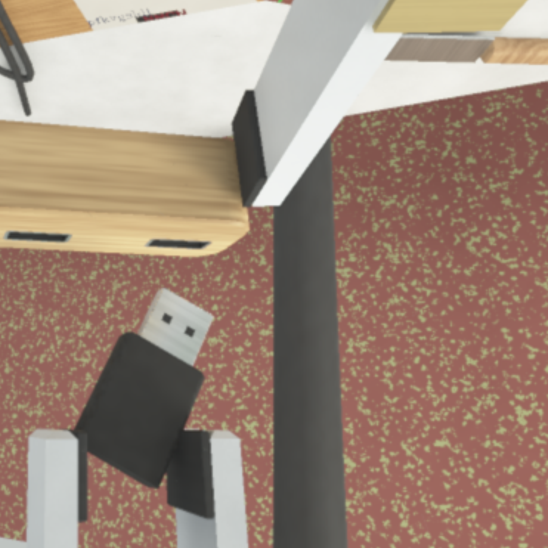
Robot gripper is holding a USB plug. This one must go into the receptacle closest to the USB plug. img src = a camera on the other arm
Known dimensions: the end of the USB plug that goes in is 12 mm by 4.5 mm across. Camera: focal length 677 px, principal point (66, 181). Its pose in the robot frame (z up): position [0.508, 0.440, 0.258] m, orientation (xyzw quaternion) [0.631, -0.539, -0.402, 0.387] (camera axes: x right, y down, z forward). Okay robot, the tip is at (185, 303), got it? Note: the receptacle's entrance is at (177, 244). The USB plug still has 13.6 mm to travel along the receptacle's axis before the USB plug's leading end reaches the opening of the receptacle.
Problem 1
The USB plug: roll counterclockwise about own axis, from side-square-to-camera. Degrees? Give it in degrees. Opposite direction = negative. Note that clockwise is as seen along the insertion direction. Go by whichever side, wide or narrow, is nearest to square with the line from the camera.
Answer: -13

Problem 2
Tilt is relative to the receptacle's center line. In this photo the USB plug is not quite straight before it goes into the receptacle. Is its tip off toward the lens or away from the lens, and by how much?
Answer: Away from the lens, 11°

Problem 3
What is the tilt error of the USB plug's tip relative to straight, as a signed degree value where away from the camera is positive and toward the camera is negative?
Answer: +11°

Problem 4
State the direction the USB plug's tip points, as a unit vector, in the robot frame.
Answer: [-0.06, -0.39, -0.92]

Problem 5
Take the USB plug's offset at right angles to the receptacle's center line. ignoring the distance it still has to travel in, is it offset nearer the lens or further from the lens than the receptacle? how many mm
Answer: nearer the lens, 2 mm

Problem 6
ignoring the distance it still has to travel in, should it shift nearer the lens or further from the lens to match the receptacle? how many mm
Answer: further from the lens, 2 mm

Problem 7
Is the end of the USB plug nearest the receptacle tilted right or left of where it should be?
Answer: right

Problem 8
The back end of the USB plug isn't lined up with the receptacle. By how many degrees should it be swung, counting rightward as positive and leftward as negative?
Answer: +26°

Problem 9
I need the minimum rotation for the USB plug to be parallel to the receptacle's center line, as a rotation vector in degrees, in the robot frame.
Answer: [28, -3, 0]

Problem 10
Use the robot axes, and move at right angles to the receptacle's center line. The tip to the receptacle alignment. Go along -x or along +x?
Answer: -x

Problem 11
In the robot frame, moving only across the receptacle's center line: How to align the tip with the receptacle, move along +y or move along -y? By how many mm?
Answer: 0 mm

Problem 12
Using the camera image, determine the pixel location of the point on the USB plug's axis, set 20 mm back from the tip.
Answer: (145, 390)

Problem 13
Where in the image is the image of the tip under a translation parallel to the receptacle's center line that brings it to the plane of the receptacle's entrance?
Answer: (180, 241)

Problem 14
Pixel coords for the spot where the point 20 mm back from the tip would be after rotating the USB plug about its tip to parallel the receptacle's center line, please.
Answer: (192, 404)

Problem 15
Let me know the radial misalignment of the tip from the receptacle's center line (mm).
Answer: 2
